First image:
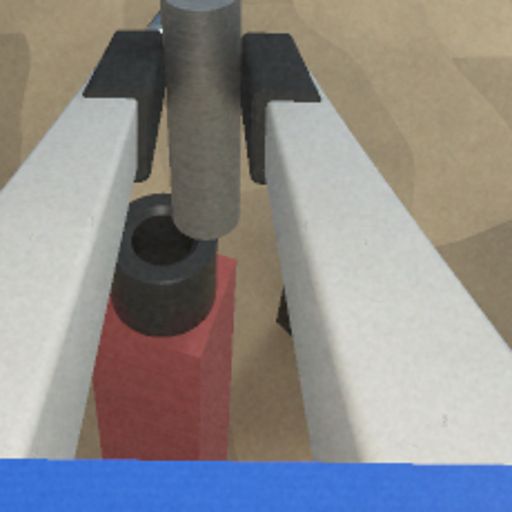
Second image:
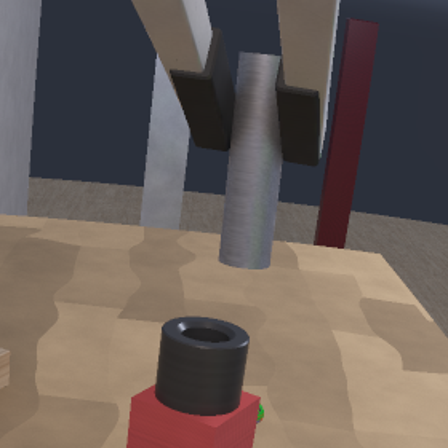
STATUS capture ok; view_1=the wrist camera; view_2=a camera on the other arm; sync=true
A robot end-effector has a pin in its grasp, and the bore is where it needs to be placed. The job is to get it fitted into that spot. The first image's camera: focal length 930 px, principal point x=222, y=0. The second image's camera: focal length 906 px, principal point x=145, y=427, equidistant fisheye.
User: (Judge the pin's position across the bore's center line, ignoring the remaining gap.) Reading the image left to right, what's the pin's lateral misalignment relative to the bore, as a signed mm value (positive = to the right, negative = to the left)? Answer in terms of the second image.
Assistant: +7.0 mm
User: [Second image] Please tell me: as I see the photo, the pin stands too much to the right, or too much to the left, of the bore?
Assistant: Too much to the right
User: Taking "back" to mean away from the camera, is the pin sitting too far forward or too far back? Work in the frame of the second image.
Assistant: too far forward
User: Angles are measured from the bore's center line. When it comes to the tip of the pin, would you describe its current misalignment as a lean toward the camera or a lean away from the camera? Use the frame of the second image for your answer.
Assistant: Toward
